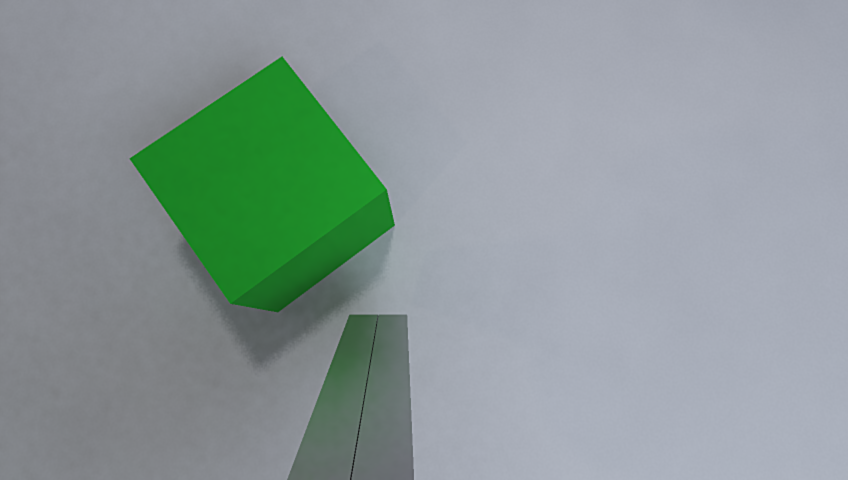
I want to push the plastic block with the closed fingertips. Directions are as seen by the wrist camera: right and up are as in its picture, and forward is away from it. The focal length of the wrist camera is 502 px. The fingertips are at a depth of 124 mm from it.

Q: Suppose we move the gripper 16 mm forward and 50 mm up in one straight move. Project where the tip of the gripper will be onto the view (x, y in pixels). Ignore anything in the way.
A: (384, 142)

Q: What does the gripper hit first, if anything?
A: The plastic block

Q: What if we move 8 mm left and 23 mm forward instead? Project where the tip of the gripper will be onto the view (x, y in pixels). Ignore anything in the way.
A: (360, 319)

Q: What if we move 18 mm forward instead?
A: (385, 321)

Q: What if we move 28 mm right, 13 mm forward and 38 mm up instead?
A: (487, 185)
